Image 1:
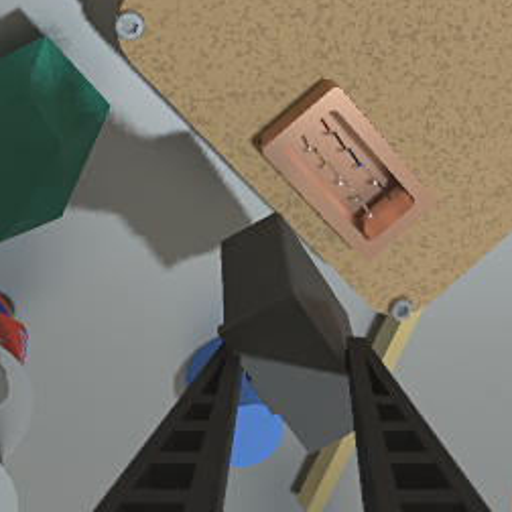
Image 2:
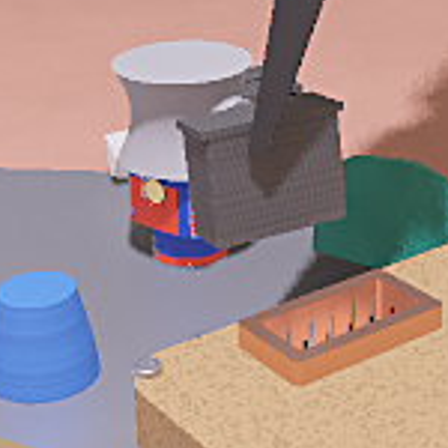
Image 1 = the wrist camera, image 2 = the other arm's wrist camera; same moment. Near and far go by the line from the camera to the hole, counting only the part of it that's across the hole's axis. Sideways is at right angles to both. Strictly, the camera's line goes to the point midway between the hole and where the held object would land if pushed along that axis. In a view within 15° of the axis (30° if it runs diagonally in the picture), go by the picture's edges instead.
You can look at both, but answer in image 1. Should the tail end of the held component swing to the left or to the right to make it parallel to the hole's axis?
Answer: Right
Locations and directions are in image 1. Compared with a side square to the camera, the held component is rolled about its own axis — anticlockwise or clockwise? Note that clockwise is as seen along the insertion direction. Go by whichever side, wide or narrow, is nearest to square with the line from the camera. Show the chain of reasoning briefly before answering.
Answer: Across its leading end, its midline runs from (256, 296) to (315, 264)
Square to the camera, that would run from (252, 287) to (319, 273)
So it's rolled about 21° anticlockwise
So: Anticlockwise
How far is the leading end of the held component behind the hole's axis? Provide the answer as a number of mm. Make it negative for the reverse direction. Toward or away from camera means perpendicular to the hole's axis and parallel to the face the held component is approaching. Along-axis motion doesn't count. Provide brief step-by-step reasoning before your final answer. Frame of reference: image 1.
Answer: Image 1: leading end at (285, 280), hole at (352, 177)
Image 2: leading end at (271, 225), hole at (341, 312)
Let g be the gap along the axis, d the offset away from image 1's camera, and s the offset to the right in image 1
s ≈ -23.3 mm
In image 1 it looks 10.1 mm out along the axis: 0.52 g + 0.85 d + 0.11 s = 10.1
In image 2 it looks 19.8 mm out along the axis: 0.88 g - 0.19 d - 0.44 s = 19.8
Solving: g = 12.4 mm, d = 7.3 mm
So: 7.3
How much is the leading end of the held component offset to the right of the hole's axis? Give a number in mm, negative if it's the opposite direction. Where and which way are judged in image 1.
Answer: -23.3
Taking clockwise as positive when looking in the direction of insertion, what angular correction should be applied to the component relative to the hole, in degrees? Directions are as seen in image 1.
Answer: -10°
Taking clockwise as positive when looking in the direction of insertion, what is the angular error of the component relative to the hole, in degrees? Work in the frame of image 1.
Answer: 10°
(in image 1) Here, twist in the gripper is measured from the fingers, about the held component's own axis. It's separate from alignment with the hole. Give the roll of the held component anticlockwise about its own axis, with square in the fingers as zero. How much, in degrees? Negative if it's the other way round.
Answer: 29
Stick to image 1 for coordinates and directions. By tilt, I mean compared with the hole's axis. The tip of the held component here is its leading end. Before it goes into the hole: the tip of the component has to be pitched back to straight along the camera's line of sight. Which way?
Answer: Away from the lens
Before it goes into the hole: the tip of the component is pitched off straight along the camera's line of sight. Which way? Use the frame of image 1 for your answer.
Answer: Toward the lens
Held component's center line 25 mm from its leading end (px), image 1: (300, 369)
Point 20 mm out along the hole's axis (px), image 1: (380, 220)
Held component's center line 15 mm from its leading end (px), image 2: (264, 162)
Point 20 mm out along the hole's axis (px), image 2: (340, 229)
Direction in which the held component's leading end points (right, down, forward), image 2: [0.09, 0.96, 0.25]
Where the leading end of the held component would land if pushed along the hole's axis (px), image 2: (272, 273)
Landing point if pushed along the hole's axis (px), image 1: (274, 249)
